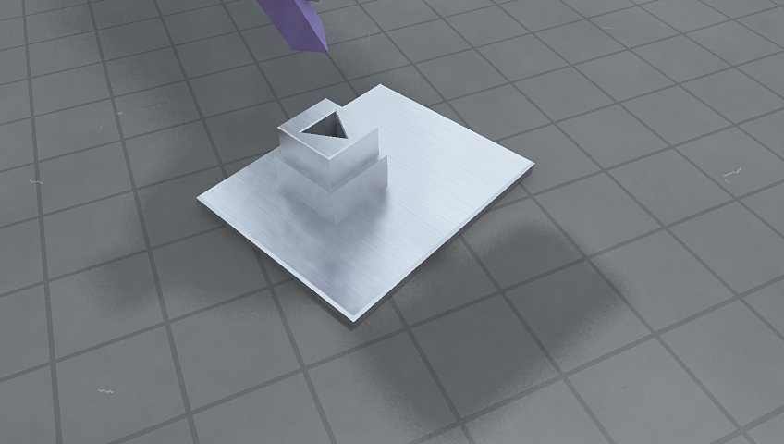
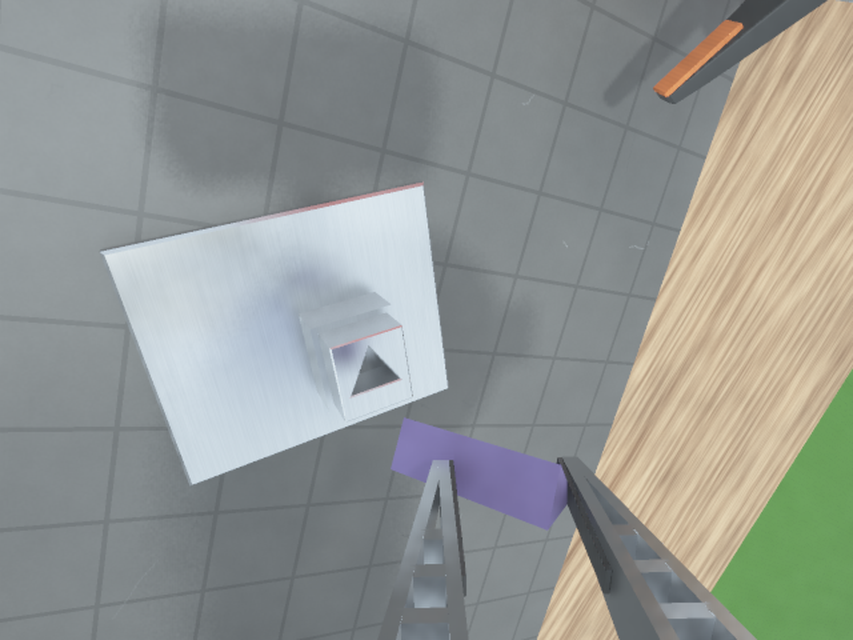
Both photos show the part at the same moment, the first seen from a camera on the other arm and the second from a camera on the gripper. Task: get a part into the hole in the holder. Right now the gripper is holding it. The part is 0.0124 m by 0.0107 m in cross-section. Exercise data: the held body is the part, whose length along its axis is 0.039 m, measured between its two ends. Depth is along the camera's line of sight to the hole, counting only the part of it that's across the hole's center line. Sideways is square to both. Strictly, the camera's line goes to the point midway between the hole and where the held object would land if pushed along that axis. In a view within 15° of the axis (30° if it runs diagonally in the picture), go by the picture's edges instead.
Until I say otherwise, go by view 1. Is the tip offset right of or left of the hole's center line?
Left
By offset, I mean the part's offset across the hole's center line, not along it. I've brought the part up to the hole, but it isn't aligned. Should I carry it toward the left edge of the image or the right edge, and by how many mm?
The right edge, 1.3 mm
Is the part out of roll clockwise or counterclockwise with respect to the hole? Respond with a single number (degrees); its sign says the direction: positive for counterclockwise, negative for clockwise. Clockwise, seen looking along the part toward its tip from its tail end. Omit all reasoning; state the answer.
-8.4
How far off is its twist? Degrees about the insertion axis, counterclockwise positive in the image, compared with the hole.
-8.4
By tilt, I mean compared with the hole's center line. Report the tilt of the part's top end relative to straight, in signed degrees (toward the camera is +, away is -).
+20.2°
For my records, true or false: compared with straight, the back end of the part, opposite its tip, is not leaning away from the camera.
True
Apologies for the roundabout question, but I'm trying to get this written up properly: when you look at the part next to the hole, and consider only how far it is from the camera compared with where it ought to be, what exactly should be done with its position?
Move it closer to the camera
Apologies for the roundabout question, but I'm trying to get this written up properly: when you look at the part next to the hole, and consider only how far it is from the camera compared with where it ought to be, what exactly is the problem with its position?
It's too far from the camera
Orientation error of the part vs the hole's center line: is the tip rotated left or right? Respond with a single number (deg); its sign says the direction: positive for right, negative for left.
19.4
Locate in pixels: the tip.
(314,41)
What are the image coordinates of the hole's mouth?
(327,126)
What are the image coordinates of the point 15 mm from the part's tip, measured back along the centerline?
(292,8)
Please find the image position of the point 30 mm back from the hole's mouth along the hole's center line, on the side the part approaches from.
(318,42)
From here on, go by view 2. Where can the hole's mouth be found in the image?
(374,374)
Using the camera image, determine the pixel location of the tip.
(406,444)
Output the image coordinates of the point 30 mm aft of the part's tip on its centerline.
(518,482)
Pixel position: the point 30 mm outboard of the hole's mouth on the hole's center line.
(419,427)
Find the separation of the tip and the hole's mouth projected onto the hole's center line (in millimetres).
26.9 mm
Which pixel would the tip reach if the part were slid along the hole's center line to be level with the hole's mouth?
(367,394)
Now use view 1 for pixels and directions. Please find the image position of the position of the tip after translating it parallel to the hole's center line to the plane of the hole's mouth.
(322,115)
